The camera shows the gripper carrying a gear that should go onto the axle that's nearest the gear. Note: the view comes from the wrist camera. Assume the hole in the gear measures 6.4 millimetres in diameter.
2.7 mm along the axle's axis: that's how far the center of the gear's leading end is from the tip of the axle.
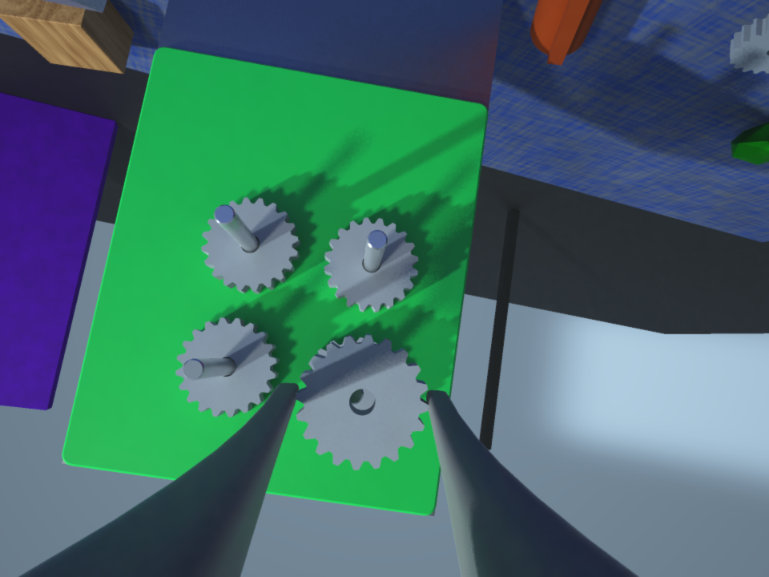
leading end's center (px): (362, 397)
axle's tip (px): (352, 393)
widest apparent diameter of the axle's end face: 22 px
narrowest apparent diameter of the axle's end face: 21 px
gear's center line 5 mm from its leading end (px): (362, 400)
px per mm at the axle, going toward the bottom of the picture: 3.9
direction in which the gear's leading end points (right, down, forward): [-0.03, 0.05, 1.00]
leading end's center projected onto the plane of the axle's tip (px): (362, 396)
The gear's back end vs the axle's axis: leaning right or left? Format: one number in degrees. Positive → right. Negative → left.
-2
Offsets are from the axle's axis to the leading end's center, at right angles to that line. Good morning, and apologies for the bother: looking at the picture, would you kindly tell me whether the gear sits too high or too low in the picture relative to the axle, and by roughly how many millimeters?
Too low, by 0.7 mm
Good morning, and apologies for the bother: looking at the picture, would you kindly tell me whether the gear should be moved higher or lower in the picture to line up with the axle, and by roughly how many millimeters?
Higher, by 0.7 mm
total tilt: 5°
